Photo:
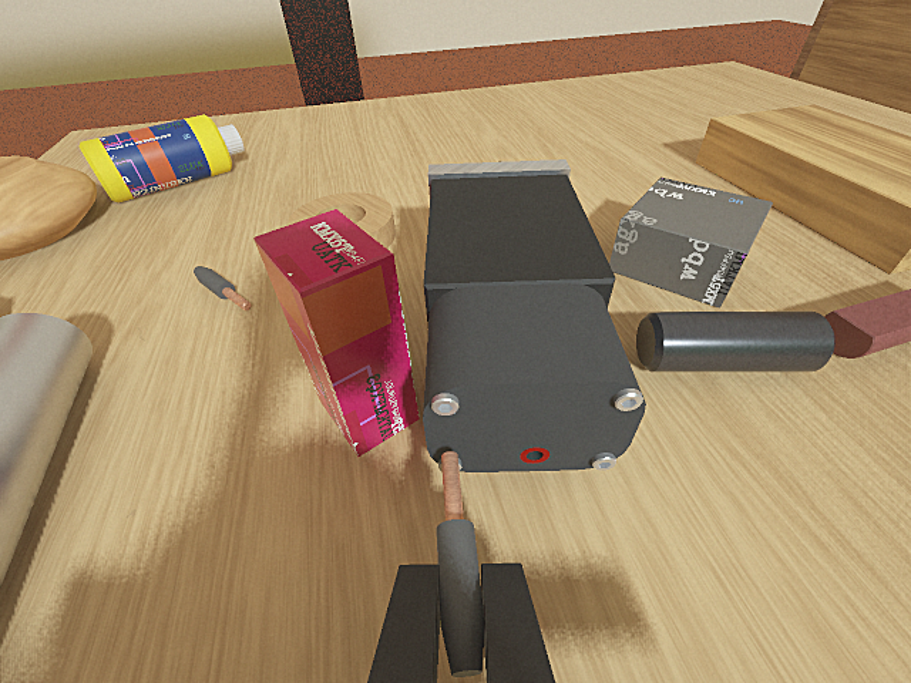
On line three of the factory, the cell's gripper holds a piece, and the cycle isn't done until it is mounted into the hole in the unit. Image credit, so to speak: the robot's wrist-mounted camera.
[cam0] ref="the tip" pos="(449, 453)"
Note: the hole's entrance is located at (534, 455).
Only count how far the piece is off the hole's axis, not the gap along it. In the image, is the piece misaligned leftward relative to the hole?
Yes

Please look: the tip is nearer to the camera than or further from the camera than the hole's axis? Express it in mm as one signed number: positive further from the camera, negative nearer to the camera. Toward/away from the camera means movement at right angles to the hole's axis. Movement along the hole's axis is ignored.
-7.4

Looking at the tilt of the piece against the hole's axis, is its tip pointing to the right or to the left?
left

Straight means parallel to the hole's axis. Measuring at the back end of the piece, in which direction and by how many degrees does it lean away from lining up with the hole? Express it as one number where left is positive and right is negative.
-4°

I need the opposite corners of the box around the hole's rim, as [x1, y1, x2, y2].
[526, 450, 543, 460]

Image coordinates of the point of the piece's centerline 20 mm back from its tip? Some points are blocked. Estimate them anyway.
(455, 537)

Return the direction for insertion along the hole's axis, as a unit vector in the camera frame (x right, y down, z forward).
[-0.01, -0.69, 0.72]

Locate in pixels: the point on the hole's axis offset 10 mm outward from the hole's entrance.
(540, 492)

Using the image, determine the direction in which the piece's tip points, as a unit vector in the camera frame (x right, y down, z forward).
[-0.08, -0.68, 0.73]

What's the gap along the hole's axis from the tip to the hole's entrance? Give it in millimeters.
2.6 mm

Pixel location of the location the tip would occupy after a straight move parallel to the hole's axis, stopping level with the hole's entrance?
(449, 444)

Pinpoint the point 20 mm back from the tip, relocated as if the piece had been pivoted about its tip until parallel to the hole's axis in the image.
(448, 538)
